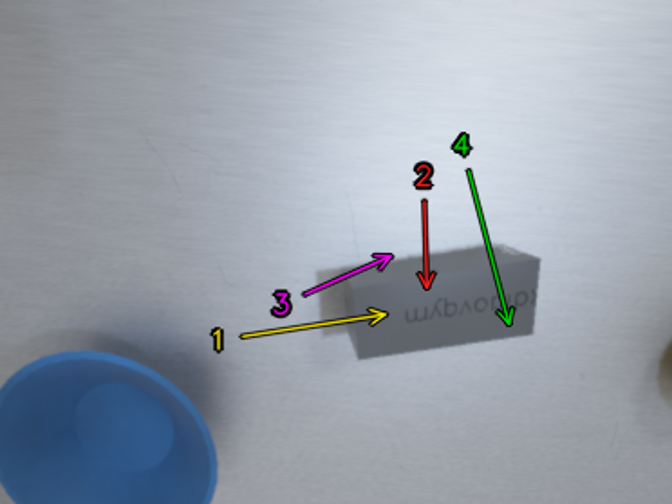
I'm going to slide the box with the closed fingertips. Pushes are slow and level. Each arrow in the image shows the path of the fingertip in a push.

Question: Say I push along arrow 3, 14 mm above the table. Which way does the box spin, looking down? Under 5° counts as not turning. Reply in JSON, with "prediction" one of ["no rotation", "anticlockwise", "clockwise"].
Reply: {"prediction": "clockwise"}
